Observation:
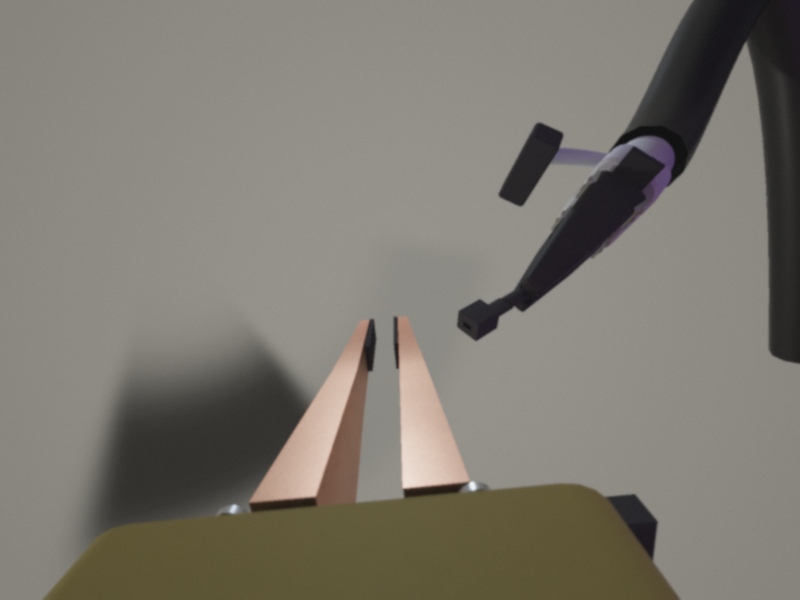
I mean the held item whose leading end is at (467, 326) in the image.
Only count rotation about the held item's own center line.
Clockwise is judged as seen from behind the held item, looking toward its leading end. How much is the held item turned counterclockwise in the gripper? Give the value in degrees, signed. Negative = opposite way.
-22
